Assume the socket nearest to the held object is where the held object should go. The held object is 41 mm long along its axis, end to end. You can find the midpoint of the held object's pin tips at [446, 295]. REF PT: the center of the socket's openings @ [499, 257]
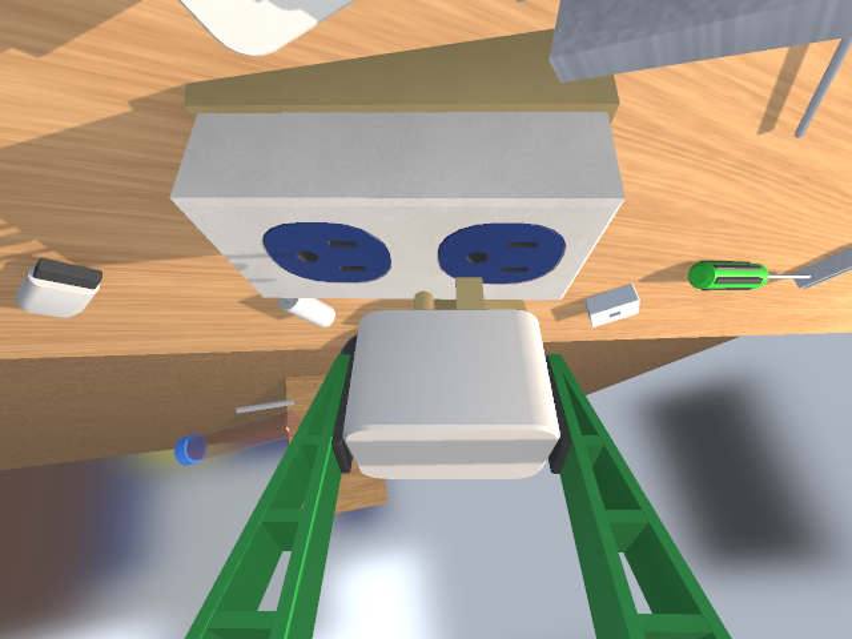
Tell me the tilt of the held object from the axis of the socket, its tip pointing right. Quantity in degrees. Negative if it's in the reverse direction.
-2
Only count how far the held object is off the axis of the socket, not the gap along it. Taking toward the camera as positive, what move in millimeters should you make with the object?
-3.0 mm
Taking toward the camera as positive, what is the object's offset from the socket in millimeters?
3.0 mm
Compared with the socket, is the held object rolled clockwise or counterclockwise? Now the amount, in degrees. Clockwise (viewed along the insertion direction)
0°
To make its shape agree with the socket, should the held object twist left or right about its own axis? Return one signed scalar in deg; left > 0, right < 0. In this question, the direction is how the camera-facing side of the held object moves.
0
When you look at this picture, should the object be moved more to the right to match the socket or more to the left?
right
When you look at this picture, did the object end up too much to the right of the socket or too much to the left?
left
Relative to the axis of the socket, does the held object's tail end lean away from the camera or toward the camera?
toward
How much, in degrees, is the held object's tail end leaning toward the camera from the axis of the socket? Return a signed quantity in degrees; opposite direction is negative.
15
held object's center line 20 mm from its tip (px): [448, 363]
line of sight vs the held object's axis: 49°
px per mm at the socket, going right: 3.8
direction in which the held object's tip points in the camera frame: [0.01, -0.79, 0.62]
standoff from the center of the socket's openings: 12.3 mm
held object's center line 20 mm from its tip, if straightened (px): [446, 372]
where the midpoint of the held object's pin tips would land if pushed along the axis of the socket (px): [447, 253]
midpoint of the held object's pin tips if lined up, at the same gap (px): [501, 299]
